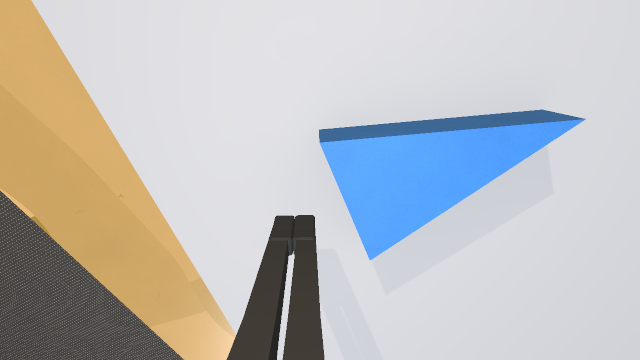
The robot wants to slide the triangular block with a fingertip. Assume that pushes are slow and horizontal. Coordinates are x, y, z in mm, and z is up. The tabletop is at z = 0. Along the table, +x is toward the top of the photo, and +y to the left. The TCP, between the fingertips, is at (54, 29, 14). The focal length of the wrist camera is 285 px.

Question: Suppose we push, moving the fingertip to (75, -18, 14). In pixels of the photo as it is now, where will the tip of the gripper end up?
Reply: (412, 175)

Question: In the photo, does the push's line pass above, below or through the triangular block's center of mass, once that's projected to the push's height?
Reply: Through it

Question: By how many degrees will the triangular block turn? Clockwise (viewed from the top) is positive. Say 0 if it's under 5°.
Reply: 0

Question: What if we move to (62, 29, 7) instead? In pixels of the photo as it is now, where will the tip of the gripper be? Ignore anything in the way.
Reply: (297, 196)
